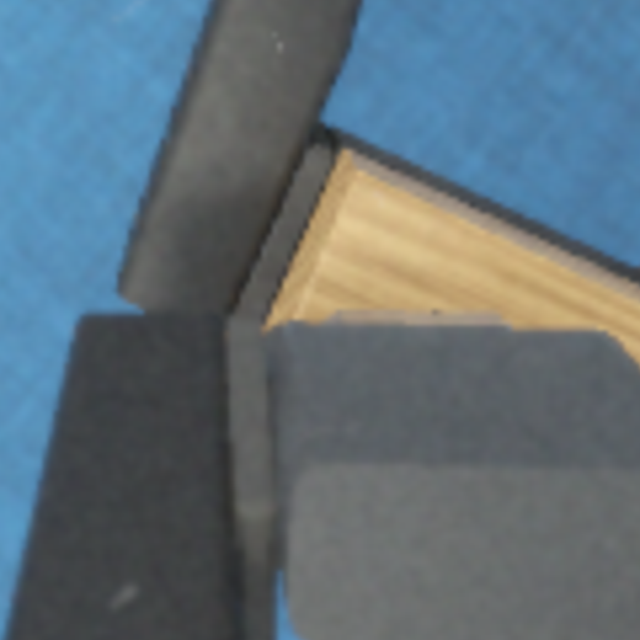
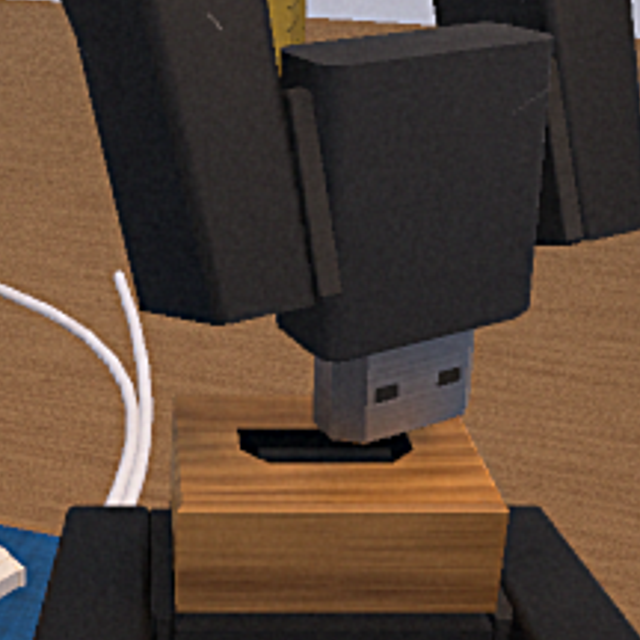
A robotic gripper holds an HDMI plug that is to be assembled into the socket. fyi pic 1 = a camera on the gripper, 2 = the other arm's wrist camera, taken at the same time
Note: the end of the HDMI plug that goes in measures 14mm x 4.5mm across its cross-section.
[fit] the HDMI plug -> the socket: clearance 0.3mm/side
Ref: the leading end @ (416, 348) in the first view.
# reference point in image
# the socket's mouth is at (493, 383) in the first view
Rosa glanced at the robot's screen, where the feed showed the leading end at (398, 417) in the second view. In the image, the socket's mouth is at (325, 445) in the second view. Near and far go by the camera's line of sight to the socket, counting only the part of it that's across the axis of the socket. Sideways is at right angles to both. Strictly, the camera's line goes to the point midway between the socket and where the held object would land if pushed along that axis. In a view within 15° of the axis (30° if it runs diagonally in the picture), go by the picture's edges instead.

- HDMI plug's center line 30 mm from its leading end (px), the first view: (514, 543)
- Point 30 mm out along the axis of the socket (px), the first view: (605, 561)
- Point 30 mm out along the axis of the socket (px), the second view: (347, 107)
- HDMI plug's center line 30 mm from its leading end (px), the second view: (416, 67)
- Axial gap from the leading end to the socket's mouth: 3.0 mm
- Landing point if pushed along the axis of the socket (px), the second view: (395, 448)
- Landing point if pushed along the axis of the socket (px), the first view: (410, 335)
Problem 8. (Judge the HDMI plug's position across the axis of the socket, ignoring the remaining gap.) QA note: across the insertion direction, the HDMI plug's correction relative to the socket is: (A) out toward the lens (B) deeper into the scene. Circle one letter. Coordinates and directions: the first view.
B
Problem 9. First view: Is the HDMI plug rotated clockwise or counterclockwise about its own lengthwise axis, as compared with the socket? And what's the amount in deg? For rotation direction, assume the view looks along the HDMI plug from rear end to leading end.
Counterclockwise, 23°
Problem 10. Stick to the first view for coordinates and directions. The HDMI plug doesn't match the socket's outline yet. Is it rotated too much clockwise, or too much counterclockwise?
It's rotated too much counterclockwise.
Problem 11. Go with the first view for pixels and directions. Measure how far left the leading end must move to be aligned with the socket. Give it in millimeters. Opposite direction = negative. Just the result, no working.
-3.0
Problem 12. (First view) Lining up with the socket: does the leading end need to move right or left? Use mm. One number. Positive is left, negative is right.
-3.0
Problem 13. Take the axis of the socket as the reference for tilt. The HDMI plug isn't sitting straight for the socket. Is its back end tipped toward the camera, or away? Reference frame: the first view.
Away
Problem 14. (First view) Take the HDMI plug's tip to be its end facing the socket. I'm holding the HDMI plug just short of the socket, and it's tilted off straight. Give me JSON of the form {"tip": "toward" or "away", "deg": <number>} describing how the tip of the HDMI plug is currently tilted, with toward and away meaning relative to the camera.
{"tip": "toward", "deg": 2}
